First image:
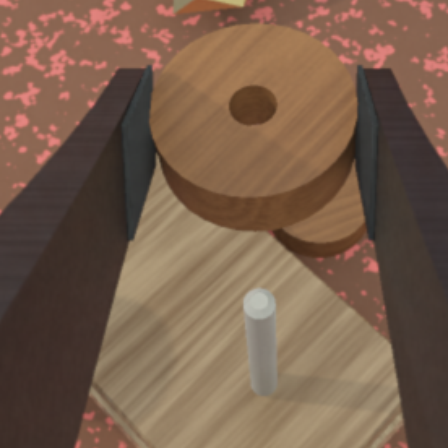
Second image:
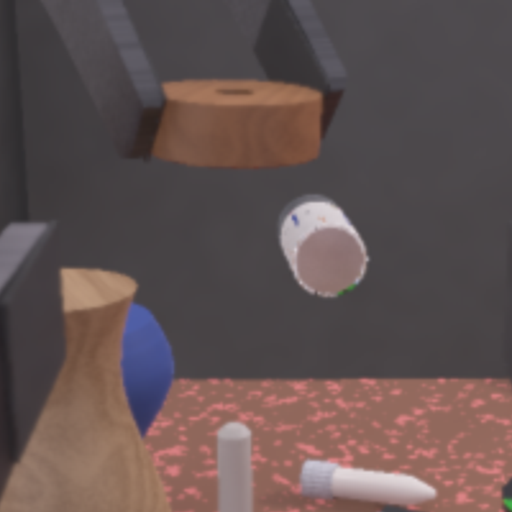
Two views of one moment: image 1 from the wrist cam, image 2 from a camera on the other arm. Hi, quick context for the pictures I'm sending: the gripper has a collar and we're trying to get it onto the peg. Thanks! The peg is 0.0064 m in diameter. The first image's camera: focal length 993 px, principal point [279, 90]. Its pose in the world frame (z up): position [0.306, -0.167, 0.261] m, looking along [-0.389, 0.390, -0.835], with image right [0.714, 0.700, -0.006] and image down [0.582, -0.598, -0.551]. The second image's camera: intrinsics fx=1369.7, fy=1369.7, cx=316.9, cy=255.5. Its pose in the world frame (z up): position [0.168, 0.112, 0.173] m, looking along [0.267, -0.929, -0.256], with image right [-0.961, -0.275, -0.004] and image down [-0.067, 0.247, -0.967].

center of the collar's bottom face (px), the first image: [257, 143]
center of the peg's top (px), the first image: [259, 300]
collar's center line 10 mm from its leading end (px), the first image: [253, 107]
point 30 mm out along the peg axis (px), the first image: [255, 235]
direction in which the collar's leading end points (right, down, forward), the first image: [0.04, 0.57, 0.82]
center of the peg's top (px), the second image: [233, 425]
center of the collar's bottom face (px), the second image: [233, 151]
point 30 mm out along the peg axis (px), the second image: [230, 273]
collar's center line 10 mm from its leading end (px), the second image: [235, 95]
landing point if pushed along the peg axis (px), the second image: [239, 434]
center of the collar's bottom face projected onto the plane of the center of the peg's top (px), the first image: [263, 280]
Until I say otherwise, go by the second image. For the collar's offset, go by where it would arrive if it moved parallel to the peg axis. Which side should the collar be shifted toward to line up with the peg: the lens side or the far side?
the far side
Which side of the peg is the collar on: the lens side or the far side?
the lens side
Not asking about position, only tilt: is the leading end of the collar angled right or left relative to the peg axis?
left
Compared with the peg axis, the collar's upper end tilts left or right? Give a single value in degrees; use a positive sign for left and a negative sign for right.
-2
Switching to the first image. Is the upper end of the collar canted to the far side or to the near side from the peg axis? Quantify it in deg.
far side, 1°
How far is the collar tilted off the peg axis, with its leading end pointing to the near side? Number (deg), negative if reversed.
1
